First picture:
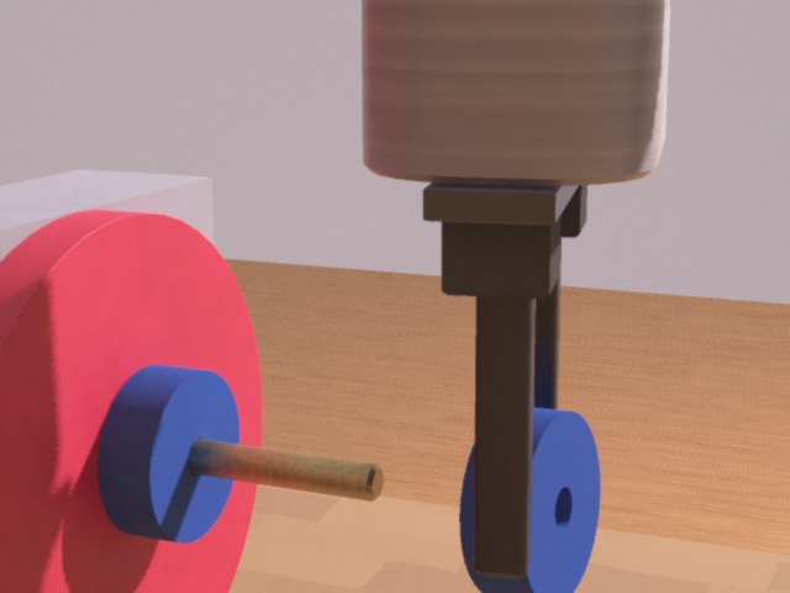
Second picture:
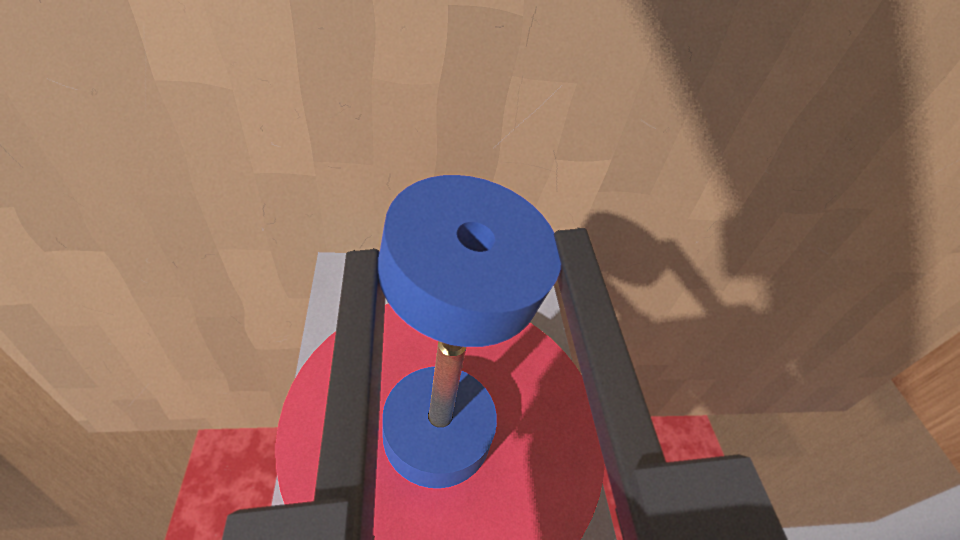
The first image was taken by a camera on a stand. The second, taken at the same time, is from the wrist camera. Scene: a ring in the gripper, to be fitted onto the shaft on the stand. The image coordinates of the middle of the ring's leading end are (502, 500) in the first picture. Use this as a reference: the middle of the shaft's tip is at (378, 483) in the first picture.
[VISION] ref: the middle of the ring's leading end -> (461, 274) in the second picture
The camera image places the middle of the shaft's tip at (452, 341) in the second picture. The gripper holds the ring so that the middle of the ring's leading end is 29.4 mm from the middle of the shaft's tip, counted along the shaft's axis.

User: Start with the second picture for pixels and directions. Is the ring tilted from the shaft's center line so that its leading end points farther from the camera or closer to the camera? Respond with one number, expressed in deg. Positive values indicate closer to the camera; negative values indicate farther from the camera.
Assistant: -2.6
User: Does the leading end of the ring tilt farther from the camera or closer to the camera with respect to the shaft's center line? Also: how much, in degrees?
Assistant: Farther, 2.6°
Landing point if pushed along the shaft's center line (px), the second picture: (450, 341)
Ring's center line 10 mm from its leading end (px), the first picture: (544, 505)
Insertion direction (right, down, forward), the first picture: [-0.92, -0.08, 0.38]
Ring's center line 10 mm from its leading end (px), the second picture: (471, 248)
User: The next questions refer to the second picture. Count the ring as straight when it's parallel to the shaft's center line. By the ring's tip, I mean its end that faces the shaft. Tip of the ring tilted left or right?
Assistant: Left
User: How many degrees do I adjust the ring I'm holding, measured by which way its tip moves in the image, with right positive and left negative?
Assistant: 7.6°
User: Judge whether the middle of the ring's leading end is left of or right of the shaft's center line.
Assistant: Left
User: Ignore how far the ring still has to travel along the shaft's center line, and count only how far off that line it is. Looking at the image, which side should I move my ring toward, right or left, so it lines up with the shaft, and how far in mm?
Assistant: Right, 0.6 mm
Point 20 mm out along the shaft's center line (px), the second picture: (460, 298)
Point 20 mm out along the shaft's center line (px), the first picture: (461, 495)
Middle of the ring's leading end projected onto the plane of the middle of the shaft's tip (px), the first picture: (379, 482)
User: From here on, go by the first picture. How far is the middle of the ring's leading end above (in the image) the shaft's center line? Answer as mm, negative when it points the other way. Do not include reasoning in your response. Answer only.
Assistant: 0.2
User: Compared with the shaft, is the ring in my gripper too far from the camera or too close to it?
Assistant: It's too far from the camera.
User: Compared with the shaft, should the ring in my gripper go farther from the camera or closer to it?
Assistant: It should go closer to the camera.
